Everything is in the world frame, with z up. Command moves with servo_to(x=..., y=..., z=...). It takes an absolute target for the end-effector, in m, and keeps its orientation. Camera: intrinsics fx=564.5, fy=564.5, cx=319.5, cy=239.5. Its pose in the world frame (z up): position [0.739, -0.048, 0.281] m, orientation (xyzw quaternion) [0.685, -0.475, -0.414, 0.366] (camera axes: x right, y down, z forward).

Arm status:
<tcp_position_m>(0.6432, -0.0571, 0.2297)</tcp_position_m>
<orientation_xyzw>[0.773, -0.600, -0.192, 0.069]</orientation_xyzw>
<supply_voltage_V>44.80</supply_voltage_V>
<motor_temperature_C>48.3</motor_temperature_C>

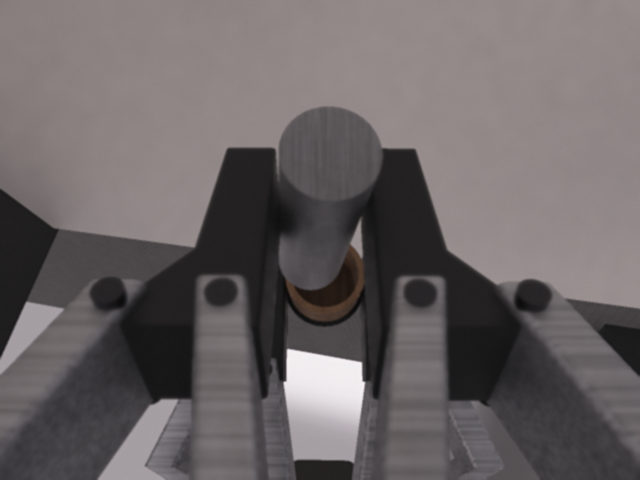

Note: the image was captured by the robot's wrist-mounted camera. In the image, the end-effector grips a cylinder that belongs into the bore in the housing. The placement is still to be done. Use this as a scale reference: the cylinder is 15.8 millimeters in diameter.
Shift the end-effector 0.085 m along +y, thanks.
servo_to(x=0.6432, y=0.0279, z=0.2297)
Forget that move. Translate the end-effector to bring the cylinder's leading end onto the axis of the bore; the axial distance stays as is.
servo_to(x=0.6440, y=-0.0607, z=0.2286)
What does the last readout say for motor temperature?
48.3 C
